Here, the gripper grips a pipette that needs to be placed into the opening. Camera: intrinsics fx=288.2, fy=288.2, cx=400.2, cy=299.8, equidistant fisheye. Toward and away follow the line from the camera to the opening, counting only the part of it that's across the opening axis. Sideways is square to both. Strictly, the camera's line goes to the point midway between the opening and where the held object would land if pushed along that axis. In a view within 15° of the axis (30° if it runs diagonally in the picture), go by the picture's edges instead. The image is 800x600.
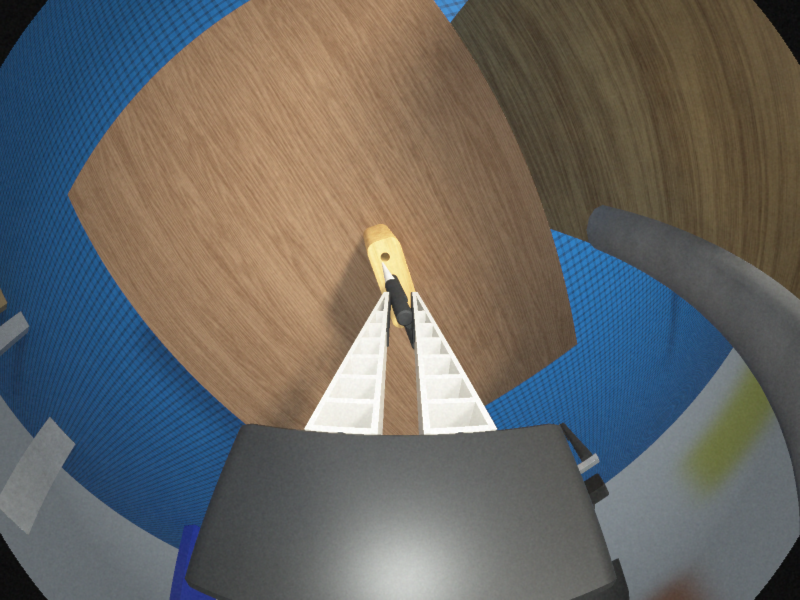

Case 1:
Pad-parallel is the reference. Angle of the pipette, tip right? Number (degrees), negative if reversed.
-10.1
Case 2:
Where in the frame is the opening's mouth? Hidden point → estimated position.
(385, 257)
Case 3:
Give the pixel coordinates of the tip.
(382, 263)
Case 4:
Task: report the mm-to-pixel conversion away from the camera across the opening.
1.0
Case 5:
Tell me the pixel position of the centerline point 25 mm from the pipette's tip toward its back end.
(386, 271)
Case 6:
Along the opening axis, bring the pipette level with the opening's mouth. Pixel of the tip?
(381, 259)
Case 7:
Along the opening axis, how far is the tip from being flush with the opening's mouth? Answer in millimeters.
Hard to tell from this far: about 7 to 35 mm. A closer look would help.
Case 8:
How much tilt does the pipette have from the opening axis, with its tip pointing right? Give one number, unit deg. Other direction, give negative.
-0.3
